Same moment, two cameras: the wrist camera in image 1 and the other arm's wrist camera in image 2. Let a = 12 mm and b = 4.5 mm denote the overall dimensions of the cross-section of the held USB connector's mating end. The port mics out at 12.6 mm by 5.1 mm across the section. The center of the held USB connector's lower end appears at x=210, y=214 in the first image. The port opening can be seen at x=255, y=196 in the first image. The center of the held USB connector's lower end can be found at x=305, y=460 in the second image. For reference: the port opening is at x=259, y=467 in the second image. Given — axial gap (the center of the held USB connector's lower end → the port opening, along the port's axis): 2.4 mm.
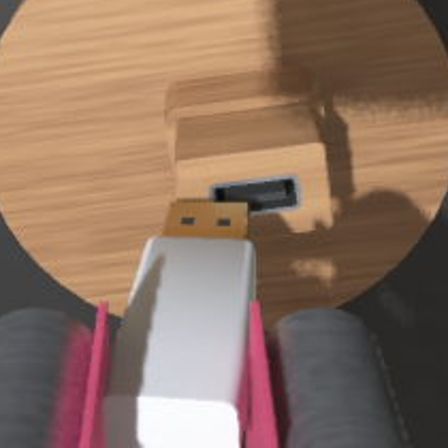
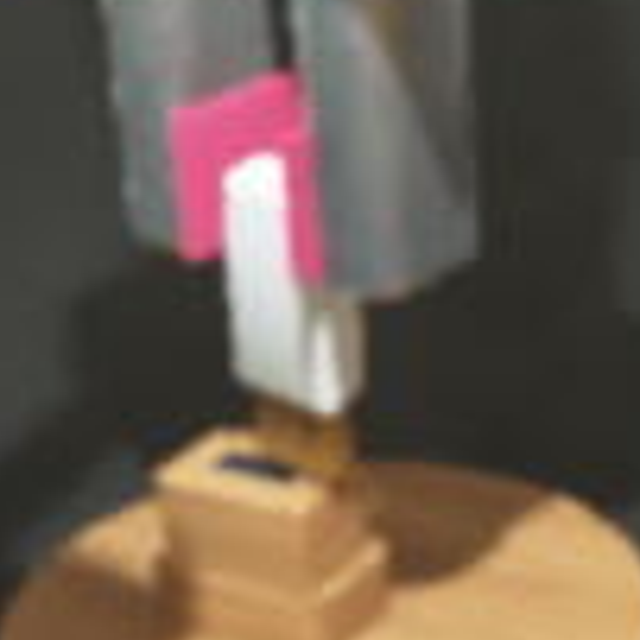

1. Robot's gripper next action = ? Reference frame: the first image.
Tilt the held USB connector's back end 7° to the right and 7° further from the camera, pivoting on its tip. Twist it 5° anticlockwise, as seen from its back end. Move the held USB connector 7.2 mm to the right and 0.8 mm nearer to the camera. Then slide it straight in.
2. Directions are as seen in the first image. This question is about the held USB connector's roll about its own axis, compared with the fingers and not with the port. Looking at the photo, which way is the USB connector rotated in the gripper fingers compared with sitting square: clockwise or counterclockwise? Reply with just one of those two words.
counterclockwise
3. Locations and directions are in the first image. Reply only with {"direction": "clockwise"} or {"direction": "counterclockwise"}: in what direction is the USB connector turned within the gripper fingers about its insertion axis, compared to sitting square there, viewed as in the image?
{"direction": "counterclockwise"}
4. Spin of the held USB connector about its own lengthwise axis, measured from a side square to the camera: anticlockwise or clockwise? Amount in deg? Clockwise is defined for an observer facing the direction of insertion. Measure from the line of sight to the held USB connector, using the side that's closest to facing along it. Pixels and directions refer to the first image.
12° anticlockwise
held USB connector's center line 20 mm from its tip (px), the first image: x=194, y=300
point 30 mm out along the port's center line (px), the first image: x=278, y=355
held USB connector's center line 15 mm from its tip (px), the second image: x=299, y=363
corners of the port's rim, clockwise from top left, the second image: x=209, y=466, x=231, y=450, x=310, y=468, x=288, y=485
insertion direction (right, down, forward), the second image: [0.08, 0.87, 0.48]
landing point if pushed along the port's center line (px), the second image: x=307, y=477
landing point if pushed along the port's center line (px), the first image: x=209, y=204
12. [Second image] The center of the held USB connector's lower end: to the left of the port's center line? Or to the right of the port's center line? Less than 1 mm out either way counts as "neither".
right
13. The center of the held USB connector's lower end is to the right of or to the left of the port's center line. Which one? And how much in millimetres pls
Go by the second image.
6.0 mm right
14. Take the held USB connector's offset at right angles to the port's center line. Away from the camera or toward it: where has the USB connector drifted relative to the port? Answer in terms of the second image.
Toward it
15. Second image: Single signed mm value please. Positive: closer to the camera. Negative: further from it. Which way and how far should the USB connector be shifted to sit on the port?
-4.0
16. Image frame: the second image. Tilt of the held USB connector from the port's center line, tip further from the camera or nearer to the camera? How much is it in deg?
10° further
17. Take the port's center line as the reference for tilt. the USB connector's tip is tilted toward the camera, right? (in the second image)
no
